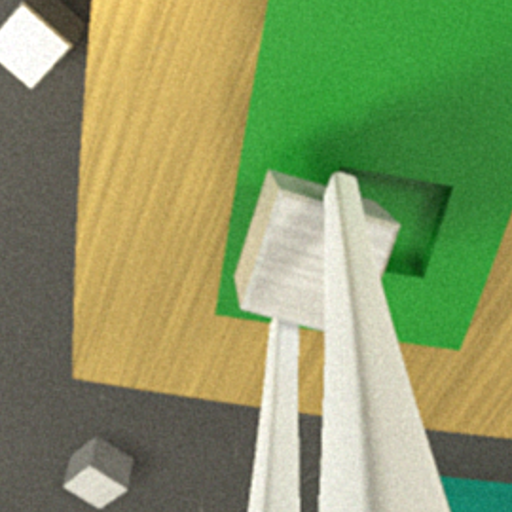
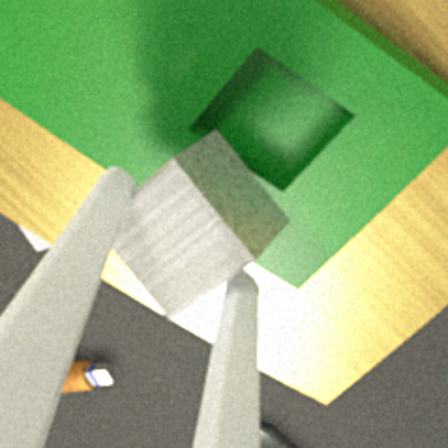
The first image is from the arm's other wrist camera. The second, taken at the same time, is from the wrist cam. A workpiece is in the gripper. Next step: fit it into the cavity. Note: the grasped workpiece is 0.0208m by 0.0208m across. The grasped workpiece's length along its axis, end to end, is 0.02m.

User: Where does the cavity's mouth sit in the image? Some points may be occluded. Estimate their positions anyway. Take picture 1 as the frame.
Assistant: (383, 224)
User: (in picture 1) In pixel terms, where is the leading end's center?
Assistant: (304, 237)
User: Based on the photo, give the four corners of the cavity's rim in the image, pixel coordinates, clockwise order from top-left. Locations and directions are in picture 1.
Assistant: (339, 166), (453, 186), (423, 278), (317, 261)
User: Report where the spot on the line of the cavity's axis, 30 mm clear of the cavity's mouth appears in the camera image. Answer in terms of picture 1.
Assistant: (396, 321)
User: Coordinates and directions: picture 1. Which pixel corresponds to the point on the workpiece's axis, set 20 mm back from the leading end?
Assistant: (321, 268)
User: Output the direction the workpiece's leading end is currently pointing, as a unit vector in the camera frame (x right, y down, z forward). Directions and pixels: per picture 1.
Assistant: [-0.14, -0.28, 0.95]
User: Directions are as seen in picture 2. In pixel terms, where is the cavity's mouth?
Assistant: (270, 122)
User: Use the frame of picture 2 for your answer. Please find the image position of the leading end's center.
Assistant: (215, 205)
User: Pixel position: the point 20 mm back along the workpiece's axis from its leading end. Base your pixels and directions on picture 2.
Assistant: (169, 244)
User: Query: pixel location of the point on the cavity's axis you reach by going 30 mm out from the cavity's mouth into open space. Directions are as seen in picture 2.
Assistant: (252, 222)
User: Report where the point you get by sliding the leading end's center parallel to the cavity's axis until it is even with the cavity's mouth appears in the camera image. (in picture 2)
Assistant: (222, 176)
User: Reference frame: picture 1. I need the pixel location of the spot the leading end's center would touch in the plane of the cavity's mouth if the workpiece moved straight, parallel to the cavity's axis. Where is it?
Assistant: (304, 211)
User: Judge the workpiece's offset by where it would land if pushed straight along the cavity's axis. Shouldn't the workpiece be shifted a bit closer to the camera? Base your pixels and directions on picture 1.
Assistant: No
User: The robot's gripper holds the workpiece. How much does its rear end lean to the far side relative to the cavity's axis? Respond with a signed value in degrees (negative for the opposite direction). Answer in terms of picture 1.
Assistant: -18.5
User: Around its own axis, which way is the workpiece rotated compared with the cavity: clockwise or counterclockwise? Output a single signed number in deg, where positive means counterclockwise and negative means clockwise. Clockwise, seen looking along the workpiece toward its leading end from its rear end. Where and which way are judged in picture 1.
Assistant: -8.8
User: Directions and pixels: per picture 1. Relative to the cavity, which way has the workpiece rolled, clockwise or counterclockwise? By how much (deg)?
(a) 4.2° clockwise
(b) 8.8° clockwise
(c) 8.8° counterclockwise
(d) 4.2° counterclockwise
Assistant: b
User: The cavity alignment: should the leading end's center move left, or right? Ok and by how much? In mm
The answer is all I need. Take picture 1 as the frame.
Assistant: Right, 15.1 mm
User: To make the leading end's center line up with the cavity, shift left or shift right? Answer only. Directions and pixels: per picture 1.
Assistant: Right
